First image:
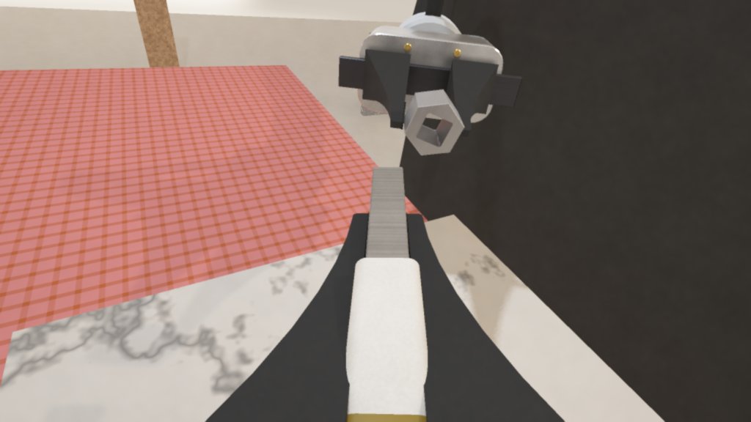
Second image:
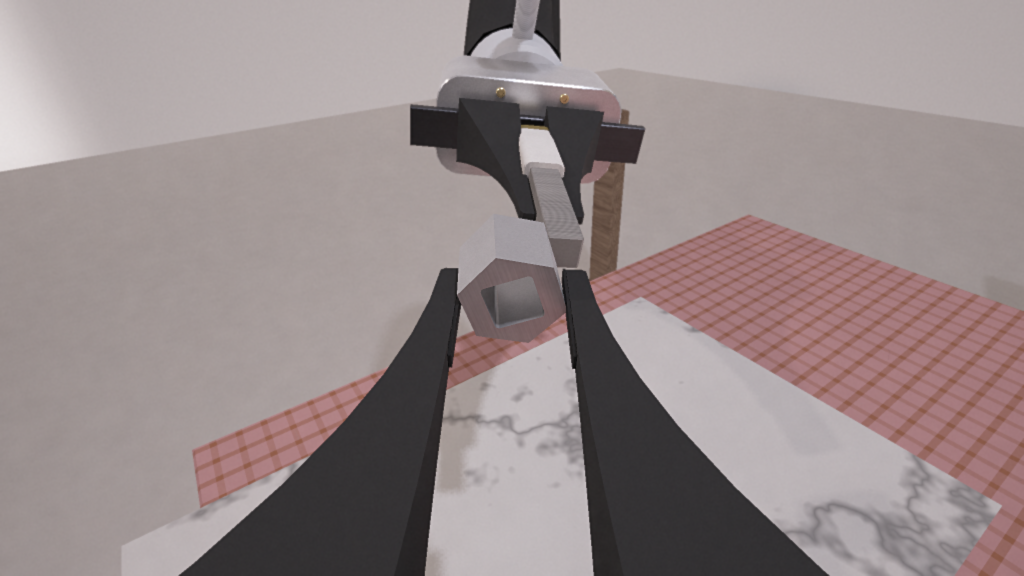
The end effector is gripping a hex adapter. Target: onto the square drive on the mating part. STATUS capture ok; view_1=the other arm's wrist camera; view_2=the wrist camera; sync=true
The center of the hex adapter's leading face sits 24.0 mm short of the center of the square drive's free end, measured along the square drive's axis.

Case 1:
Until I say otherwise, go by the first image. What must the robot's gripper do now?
Turn the hex adapter 23 deg clockwise, as seen from its rear end. Move the hex adapter 23 mm left and 9 mm to the far side. Then guide it straight on.

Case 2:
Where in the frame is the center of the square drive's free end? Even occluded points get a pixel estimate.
(387, 179)

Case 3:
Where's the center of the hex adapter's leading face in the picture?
(434, 130)

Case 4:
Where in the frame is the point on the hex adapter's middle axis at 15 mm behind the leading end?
(431, 119)

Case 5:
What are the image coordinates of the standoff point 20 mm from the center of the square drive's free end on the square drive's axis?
(387, 158)

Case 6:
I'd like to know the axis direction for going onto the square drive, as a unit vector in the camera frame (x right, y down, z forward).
[-0.03, 0.57, -0.82]

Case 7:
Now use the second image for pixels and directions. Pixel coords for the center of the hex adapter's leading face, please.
(508, 255)

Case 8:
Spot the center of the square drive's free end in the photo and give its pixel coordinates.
(563, 253)

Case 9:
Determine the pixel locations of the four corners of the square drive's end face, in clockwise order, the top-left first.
(549, 238), (582, 240), (576, 267), (545, 265)

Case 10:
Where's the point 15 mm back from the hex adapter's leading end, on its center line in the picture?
(511, 286)

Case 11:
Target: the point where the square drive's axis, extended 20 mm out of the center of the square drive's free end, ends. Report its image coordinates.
(573, 287)

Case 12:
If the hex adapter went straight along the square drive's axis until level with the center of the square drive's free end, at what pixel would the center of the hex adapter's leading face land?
(504, 215)

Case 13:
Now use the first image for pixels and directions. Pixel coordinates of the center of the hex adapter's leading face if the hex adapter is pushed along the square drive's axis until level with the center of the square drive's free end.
(440, 152)
